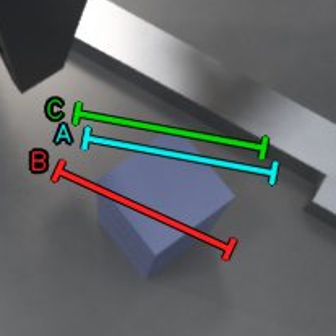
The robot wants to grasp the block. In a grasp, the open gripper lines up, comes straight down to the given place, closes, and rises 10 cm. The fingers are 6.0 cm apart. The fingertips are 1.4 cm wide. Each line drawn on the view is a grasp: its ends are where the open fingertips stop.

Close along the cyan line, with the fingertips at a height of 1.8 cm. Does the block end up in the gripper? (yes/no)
no
